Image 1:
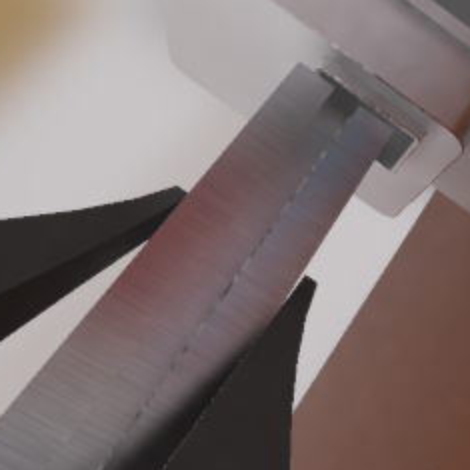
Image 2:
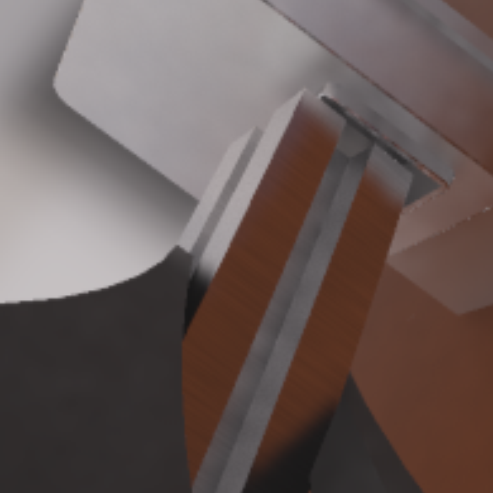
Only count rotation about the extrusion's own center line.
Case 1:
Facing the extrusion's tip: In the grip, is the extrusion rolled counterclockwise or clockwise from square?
counterclockwise
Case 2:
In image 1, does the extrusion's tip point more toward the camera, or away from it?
away
